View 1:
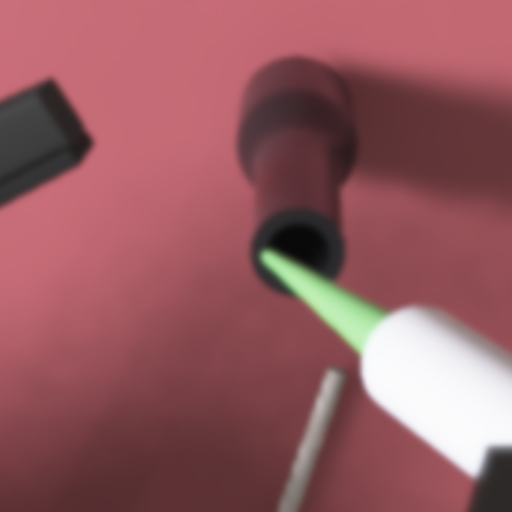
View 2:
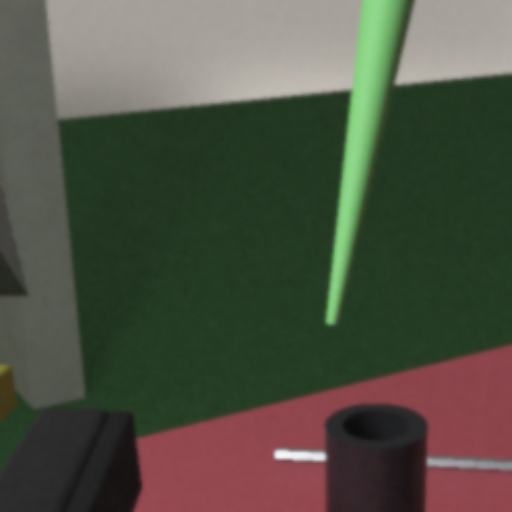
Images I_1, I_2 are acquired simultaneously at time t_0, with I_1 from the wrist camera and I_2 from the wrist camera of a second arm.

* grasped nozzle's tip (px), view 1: (267,256)
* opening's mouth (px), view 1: (298,252)
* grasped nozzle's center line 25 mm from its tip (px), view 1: (348,312)
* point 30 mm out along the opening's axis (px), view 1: (298,332)
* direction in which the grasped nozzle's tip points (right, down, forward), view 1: [-0.55, -0.24, 0.80]
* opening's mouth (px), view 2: (376,425)
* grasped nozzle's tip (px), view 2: (331,323)
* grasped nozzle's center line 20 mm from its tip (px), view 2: (363,144)
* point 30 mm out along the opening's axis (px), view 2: (378,172)
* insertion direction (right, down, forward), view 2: [-0.03, 0.91, 0.42]
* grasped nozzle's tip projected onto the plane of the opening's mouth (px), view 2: (332,428)
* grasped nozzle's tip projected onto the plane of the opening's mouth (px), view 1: (269,225)
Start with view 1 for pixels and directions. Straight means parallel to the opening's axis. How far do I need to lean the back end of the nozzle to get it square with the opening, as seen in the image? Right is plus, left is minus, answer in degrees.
-20.9°
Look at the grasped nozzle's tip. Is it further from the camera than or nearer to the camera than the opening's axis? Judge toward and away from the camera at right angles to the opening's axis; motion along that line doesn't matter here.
nearer
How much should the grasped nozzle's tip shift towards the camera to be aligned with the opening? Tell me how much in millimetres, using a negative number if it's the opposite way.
-4
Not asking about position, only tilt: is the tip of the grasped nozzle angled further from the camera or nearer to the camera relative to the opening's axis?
further
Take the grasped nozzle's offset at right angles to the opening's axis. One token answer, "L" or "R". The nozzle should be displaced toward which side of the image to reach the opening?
R
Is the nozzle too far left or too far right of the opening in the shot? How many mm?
Left, 4 mm
